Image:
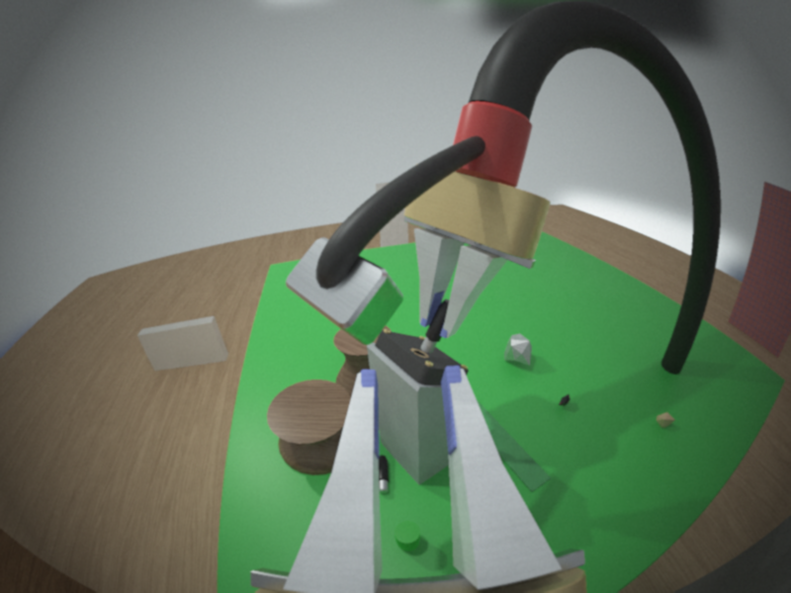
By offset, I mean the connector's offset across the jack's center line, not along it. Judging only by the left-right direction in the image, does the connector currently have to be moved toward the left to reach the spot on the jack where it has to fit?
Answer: Yes
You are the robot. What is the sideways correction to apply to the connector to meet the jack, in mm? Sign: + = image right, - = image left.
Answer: -3.9 mm
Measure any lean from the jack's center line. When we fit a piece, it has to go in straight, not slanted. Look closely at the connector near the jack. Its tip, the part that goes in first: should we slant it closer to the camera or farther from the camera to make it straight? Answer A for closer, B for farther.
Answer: A
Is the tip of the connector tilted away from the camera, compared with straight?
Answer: Yes
